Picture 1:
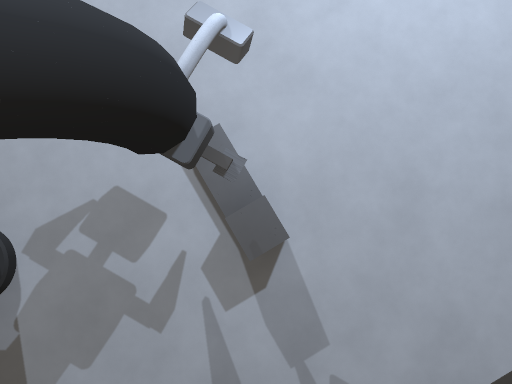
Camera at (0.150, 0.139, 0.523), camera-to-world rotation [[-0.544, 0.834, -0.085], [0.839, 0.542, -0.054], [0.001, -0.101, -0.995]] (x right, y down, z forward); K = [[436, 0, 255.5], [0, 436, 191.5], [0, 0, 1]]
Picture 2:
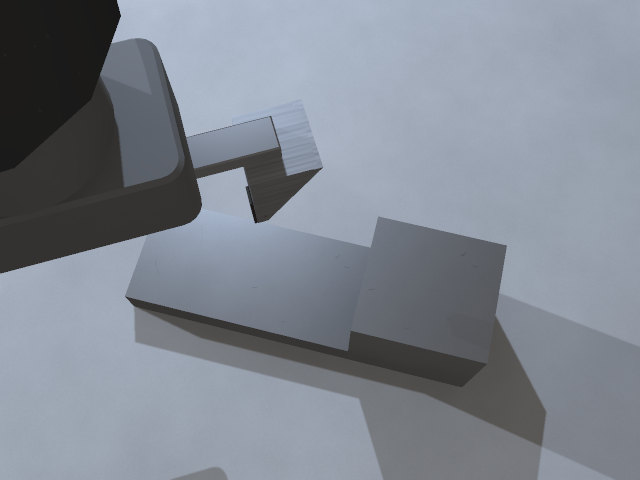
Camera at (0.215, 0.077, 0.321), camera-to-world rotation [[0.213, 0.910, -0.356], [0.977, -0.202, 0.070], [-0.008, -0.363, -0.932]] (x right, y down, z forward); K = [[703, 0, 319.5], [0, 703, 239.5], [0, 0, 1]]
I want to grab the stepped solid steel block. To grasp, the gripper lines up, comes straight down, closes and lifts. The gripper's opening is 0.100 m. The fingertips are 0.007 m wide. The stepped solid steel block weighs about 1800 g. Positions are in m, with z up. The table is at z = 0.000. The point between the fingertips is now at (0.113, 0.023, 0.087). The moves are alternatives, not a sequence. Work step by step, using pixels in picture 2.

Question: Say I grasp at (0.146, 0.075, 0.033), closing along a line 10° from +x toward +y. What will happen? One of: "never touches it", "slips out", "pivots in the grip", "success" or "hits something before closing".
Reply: Open fingertips: (244, 238) and (334, 456)
Their height above the table: 0.033 m
Way in: clear.
Between the pads: nothing. They close 0.017 m short of it.
Answer: never touches it

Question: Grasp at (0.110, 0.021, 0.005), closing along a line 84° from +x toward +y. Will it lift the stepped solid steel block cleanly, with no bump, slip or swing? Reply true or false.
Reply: Open fingertips: (51, 317) and (266, 295)
Their height above the table: 0.005 m
Way in: a finger hits the stepped solid steel block at (264, 281).
Answer: false
